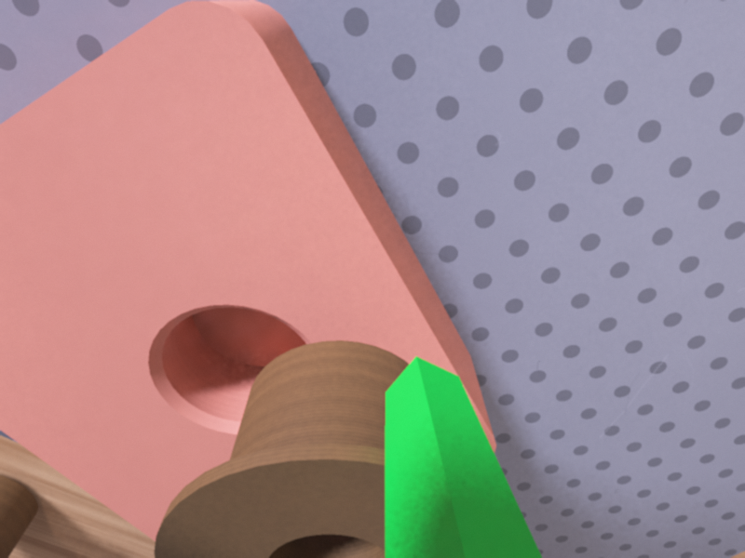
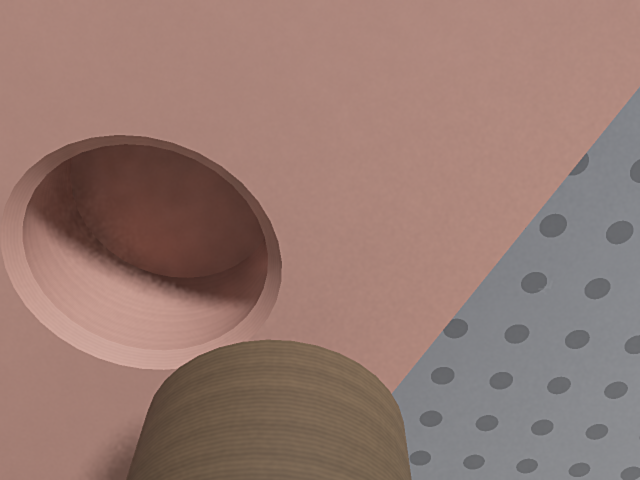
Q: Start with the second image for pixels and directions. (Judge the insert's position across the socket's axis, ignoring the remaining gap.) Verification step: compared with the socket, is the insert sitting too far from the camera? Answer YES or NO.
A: YES
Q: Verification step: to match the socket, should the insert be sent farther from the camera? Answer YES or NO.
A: NO
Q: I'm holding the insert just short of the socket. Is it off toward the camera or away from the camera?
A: It's off away from the camera.
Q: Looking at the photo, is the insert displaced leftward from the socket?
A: No
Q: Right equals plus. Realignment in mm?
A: -21.5 mm
